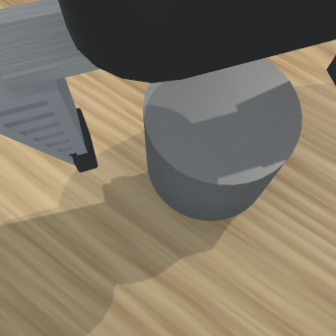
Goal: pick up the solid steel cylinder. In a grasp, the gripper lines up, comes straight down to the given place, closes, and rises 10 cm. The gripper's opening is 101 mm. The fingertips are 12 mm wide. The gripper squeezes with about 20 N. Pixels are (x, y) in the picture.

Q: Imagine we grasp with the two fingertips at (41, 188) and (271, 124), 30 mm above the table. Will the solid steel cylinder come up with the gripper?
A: No.
